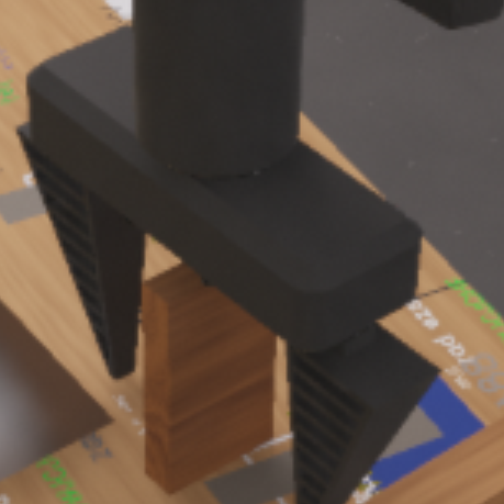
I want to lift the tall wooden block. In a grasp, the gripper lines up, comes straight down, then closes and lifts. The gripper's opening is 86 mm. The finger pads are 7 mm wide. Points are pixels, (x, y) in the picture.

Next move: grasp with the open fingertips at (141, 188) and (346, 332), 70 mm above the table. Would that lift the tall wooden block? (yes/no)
yes
